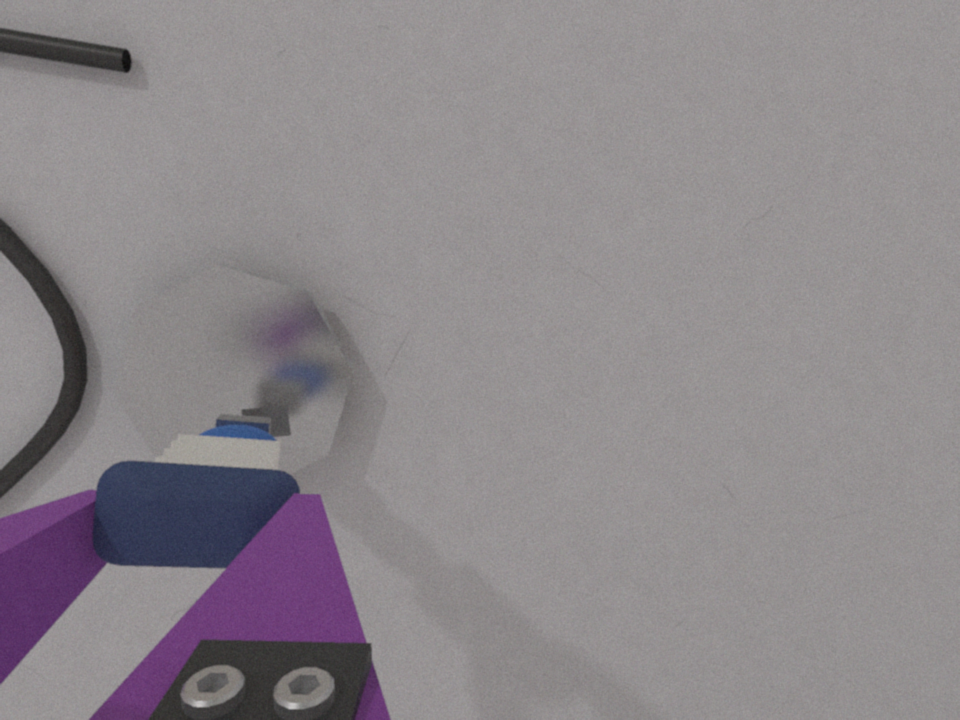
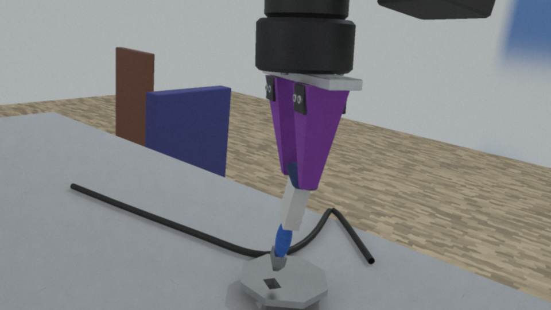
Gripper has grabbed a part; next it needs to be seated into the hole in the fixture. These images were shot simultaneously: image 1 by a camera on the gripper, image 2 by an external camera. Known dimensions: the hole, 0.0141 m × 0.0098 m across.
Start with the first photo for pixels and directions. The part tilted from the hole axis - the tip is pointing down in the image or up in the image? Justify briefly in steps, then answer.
Tip at [247, 427]
50 mm back along its center line: [224, 470]
If it were straight, that would be at [185, 491]
The difference has a component of 18.3 px up in the image
At about 4.3 px/mm, that's 18.3 / 4.3 = 4.3 mm
Its back end leans asin(4.3 / 50) = 5° that way, so its tip points down in the image
Answer: down
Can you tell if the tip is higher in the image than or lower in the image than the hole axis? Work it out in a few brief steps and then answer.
Tip at [247, 427], hole at [266, 422]
Gap along the axis ≈ 11.4 mm
Pushed straight in, it lands at [257, 416]
Its miss has a component of 5.9 px up in the image
Scale that way ≈ 3.11 px/mm
Offset = 5.9 / 3.11 = 1.9 mm
Answer: higher
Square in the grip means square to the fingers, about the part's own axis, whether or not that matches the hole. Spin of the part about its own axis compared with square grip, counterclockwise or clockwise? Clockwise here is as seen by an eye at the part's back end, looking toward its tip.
clockwise
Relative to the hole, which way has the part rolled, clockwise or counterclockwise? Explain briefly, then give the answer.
Across its tip, its midline runs from [236, 426] to [258, 427]
Matched to the hole, that would run from [236, 428] to [258, 425]
So it's rolled about 13° clockwise
Answer: clockwise
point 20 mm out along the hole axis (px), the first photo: [248, 442]
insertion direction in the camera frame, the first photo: [-0.07, -0.18, 0.98]
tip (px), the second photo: [274, 268]
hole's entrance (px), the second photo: [272, 283]
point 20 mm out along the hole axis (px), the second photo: [274, 260]
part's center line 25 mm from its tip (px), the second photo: [282, 242]
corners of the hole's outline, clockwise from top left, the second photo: [262, 279], [274, 277], [281, 287], [269, 289]
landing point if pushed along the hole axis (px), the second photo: [273, 281]
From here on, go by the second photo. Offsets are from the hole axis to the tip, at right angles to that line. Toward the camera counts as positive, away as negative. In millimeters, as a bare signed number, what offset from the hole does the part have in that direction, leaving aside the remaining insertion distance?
-3.1
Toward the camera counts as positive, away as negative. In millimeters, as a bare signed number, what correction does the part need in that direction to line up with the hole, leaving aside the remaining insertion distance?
3.1
